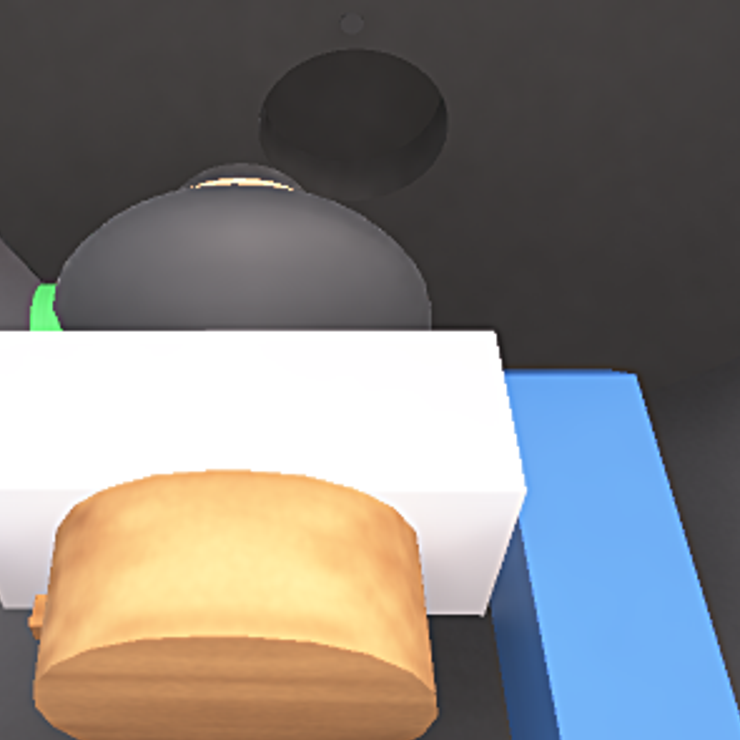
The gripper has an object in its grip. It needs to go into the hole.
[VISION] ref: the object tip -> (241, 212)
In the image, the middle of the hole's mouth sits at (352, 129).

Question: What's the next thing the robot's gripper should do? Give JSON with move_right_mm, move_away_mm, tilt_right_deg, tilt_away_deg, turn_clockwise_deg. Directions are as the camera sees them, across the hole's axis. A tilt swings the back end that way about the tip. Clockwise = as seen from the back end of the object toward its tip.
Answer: {"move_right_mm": 10.1, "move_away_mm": -4.3, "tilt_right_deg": -3, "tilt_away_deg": -5, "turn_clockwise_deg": 0}

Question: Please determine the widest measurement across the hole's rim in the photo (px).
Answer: 189 px

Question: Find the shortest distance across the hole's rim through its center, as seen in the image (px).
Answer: 150 px

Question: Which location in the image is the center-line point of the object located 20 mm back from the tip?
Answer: (238, 394)

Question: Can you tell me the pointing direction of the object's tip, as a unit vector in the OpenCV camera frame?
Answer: [0.04, -0.72, 0.69]

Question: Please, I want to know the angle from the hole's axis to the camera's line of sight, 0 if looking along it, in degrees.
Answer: 37°

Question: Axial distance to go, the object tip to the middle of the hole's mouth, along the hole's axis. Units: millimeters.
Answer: 7.4 mm

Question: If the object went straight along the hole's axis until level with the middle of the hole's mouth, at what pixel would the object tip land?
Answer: (245, 162)

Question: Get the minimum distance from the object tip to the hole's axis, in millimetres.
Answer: 11.0 mm
